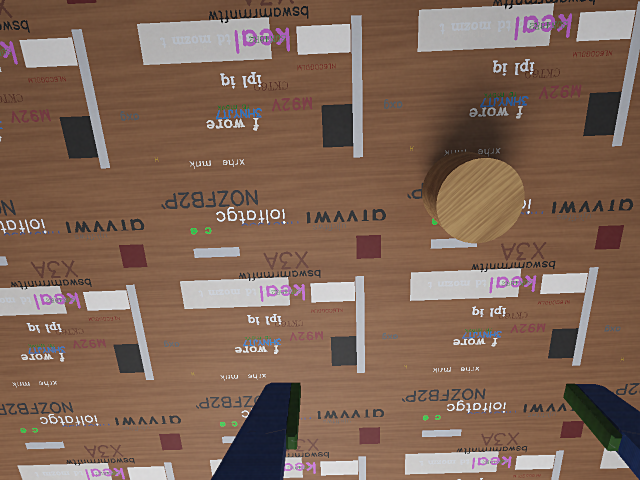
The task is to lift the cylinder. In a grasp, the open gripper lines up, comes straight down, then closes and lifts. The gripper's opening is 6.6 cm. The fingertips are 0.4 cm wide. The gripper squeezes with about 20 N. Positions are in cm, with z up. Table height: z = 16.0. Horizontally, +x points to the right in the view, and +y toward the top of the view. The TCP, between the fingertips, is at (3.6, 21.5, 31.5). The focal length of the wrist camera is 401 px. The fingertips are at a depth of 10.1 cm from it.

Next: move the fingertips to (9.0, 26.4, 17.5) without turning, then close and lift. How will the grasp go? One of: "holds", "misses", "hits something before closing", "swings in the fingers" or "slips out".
misses
